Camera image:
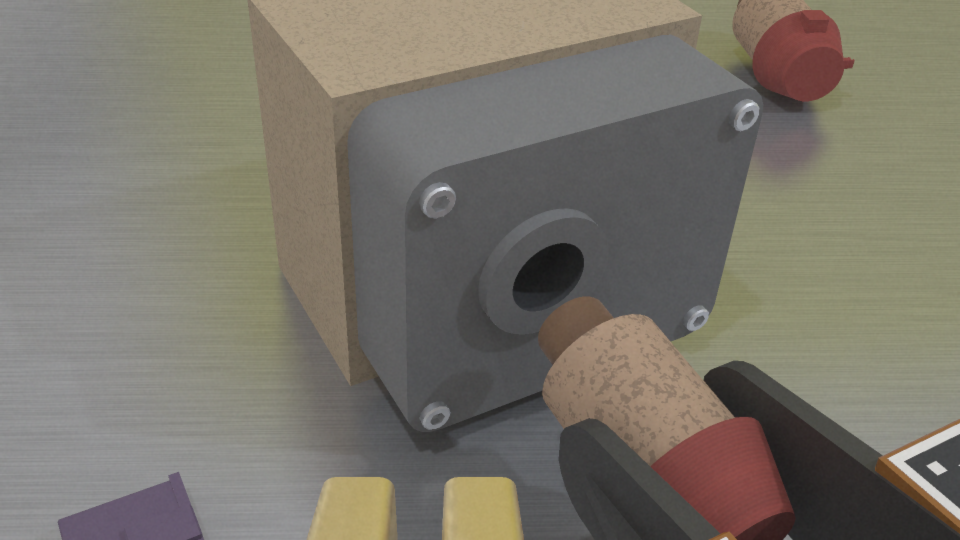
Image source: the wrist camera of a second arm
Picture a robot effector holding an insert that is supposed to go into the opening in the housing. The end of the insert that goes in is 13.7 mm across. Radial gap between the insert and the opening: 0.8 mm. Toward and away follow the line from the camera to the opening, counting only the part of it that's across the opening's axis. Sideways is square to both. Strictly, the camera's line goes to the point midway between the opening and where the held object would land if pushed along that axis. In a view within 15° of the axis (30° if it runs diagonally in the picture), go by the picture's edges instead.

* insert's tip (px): (569, 323)
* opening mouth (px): (548, 277)
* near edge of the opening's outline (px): (530, 257)
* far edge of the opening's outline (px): (565, 297)
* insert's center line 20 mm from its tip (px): (631, 404)
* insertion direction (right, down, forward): [-0.48, -0.57, 0.67]
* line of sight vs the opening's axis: 51°
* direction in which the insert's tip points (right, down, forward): [-0.47, -0.65, 0.59]
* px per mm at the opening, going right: 5.5
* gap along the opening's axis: 7.6 mm
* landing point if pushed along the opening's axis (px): (547, 298)
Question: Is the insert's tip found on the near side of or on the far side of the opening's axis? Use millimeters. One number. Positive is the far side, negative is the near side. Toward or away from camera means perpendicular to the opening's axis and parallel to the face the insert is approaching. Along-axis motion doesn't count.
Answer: 4.2
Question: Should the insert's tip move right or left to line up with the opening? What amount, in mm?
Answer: 2.7 mm right
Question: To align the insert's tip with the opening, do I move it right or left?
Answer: right
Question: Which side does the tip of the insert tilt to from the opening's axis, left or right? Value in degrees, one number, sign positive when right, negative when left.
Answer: 3
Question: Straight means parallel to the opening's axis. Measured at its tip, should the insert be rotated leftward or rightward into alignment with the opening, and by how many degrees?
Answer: Leftward, 3°
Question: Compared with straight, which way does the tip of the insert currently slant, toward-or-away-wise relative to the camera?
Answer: Toward the camera
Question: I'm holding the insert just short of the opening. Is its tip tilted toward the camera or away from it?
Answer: Toward the camera.
